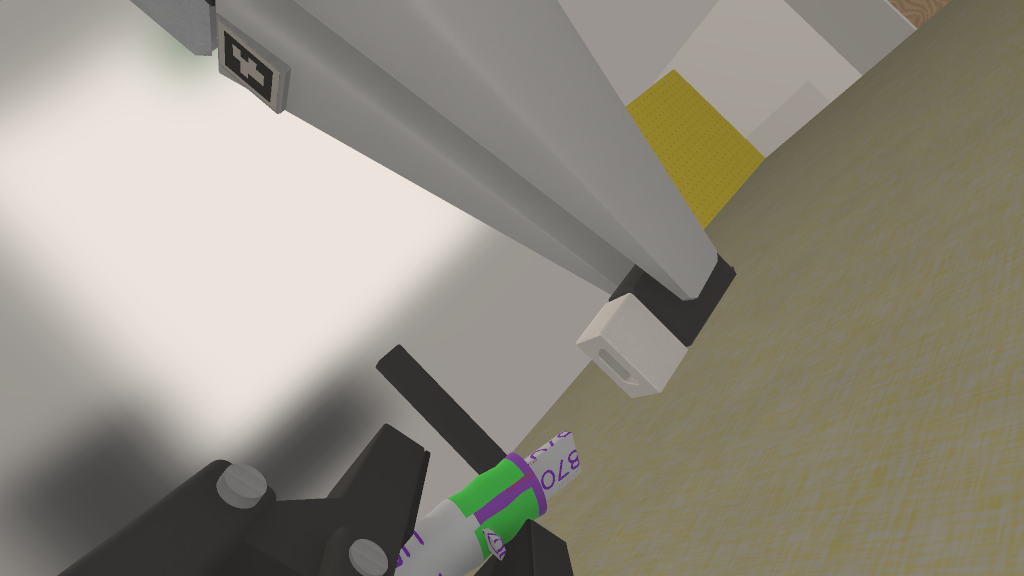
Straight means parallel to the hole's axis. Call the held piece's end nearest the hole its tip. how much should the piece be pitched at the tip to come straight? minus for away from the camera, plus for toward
+7.9°
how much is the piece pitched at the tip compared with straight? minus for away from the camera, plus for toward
-7.9°
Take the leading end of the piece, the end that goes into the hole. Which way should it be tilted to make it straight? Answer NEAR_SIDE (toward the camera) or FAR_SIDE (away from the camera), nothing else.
NEAR_SIDE
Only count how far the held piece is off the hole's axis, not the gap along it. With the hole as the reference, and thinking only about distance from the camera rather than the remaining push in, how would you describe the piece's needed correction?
Further from the camera
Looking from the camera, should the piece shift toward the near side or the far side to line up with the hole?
Far side
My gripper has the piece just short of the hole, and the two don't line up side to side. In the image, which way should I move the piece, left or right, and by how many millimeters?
Left, 2 mm
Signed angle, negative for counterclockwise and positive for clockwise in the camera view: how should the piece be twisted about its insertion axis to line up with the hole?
-29.4°
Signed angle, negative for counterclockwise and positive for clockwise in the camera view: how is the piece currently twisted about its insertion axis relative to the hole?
29.4°
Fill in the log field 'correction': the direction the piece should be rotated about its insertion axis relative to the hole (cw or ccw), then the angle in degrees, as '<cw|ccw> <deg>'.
ccw 29.4
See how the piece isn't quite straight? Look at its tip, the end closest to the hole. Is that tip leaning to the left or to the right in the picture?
Right
